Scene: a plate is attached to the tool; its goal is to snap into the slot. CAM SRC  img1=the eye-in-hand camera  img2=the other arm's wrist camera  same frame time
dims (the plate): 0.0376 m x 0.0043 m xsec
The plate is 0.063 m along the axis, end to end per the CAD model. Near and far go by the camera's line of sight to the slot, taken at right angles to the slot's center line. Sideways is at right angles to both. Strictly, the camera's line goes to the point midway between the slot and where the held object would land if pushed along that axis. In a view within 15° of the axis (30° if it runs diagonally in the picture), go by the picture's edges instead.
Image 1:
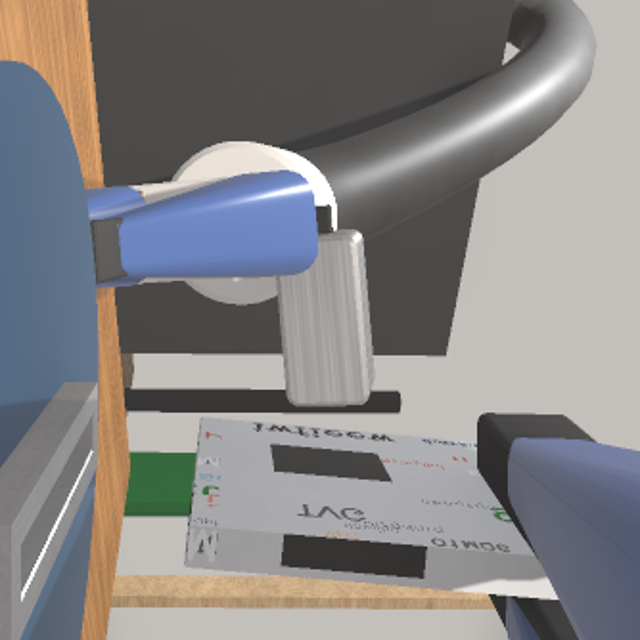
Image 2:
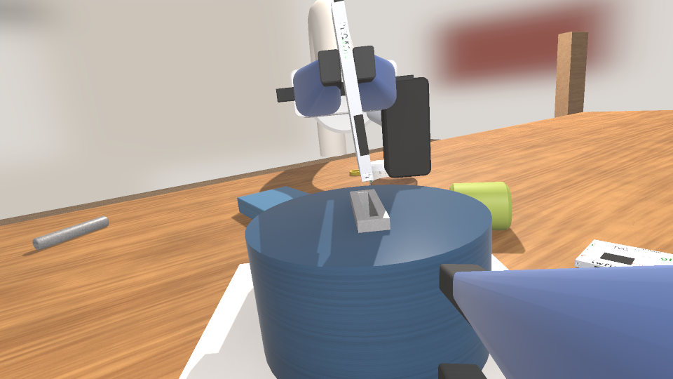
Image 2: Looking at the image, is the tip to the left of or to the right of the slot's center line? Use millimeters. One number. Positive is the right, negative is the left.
0.1
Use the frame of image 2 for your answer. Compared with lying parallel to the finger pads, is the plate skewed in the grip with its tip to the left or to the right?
Right
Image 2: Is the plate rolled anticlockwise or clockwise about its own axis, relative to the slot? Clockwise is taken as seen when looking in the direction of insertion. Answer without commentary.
Clockwise
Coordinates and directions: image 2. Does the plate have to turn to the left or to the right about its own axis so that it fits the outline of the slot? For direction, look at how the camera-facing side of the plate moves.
Right
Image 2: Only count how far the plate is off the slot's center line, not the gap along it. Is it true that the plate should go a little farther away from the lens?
Yes
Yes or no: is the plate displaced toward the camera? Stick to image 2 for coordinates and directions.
Yes
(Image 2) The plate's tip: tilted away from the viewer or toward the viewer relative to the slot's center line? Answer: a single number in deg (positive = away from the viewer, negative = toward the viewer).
1.0
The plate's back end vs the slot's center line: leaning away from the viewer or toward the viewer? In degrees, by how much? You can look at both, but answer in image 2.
Toward, 1.0°
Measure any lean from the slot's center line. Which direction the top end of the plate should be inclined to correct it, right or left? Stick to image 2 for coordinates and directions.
It should be inclined to the right.
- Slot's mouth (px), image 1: (64, 488)
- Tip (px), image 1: (193, 478)
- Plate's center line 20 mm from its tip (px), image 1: (353, 492)
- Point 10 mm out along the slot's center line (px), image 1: (148, 489)
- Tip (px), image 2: (364, 170)
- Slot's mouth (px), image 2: (366, 202)
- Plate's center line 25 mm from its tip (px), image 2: (354, 111)
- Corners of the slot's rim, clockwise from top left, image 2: (357, 192), (367, 191), (378, 215), (365, 216)
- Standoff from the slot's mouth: 15.2 mm
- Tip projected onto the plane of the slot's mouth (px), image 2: (367, 205)
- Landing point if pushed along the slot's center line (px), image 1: (71, 477)
